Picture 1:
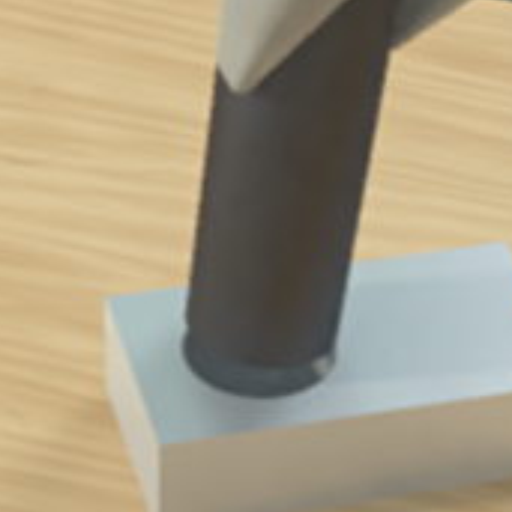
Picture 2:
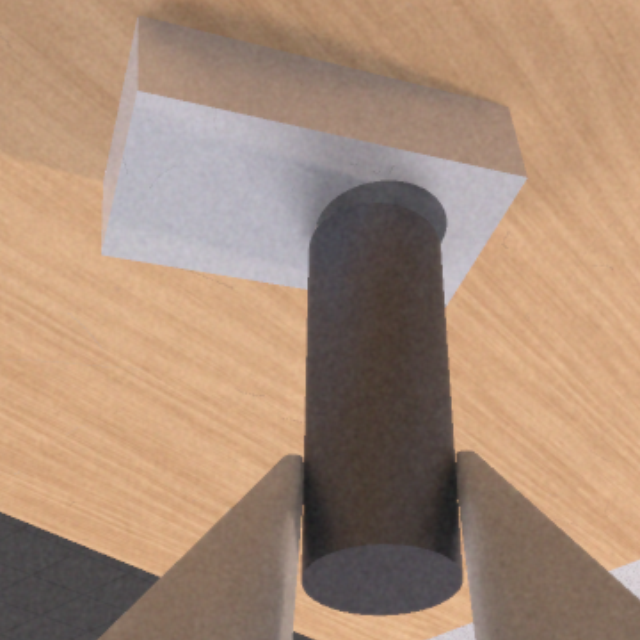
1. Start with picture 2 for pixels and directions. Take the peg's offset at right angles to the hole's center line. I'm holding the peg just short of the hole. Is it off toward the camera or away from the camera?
It's off away from the camera.
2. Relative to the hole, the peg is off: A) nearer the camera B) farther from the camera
B
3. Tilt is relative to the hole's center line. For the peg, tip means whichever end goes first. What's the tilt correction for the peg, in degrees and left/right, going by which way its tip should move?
5° left
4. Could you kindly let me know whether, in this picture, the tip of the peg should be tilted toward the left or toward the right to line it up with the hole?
The tip should be tilted toward the left.
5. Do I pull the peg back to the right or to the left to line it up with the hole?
right
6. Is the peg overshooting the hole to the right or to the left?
left
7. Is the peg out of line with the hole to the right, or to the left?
left
